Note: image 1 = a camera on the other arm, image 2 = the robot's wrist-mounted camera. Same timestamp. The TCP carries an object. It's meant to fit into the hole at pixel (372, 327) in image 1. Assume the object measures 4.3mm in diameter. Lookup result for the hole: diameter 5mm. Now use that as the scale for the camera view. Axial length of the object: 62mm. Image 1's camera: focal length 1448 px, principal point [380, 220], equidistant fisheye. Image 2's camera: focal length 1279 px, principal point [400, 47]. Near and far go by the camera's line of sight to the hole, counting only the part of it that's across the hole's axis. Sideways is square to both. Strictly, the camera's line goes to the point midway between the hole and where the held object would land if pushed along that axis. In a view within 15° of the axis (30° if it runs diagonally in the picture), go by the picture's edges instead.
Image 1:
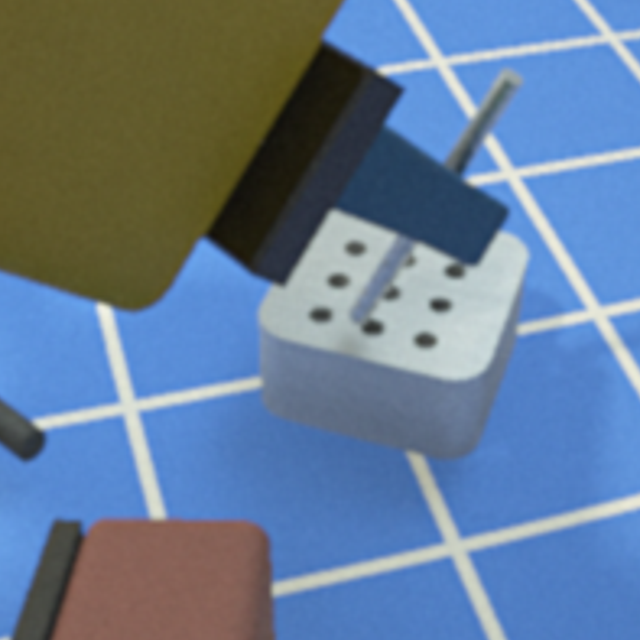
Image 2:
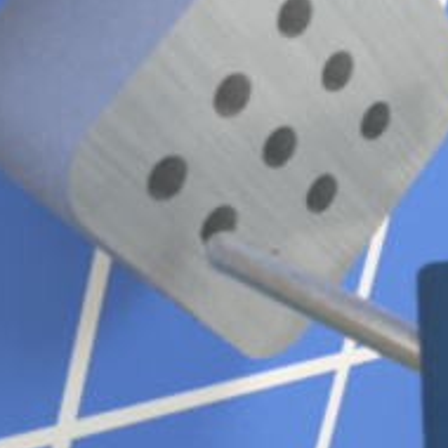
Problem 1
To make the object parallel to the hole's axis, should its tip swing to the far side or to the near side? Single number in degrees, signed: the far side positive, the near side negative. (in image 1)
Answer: +1

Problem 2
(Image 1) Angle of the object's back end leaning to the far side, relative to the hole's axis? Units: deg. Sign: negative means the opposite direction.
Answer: +1

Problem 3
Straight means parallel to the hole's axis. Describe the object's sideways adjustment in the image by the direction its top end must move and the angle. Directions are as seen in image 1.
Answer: Left, 24°

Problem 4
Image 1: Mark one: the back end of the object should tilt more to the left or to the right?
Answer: left

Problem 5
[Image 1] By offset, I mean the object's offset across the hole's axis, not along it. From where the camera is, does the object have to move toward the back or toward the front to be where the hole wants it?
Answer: back
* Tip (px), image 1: [354, 321]
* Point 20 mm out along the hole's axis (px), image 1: [376, 249]
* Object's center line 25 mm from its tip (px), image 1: [413, 230]
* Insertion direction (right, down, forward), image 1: [-0.03, 0.77, 0.63]
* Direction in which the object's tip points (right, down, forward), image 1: [-0.44, 0.70, 0.56]
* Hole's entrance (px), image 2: [219, 226]
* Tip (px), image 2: [208, 242]
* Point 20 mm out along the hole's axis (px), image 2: [351, 310]
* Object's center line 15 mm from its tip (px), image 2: [336, 308]
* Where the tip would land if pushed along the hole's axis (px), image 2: [191, 231]
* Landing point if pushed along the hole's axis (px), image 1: [354, 332]
